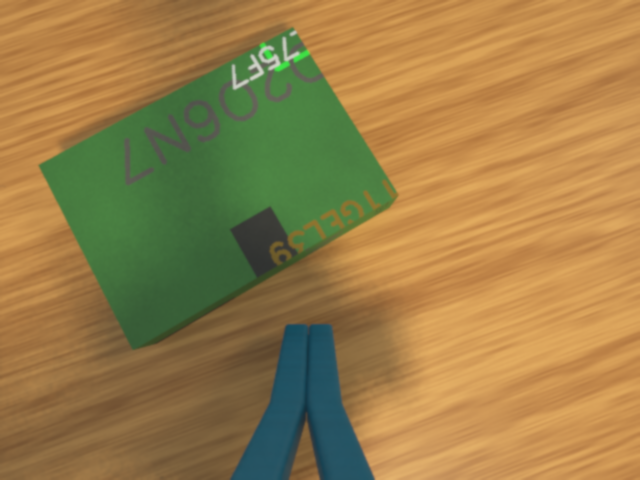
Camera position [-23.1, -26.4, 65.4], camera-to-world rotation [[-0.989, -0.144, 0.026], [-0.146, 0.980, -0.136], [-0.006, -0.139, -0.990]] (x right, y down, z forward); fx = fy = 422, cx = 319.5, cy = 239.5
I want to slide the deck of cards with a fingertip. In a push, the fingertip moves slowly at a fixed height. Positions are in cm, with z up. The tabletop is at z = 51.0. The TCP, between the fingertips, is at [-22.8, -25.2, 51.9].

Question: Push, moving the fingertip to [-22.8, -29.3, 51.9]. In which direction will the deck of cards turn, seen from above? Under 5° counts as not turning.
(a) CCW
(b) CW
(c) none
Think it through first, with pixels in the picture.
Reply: The push goes from [308, 336] to [326, 210].
In the picture, it goes mostly up.
The center of mass is at [224, 187].
The push's line passes right of the center of mass.
Pushing up, right of the center of mass, turns it counterclockwise.
Answer: a

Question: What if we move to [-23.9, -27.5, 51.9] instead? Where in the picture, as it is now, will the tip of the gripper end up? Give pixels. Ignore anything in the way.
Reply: [353, 270]

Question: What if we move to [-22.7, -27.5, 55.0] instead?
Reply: [313, 256]
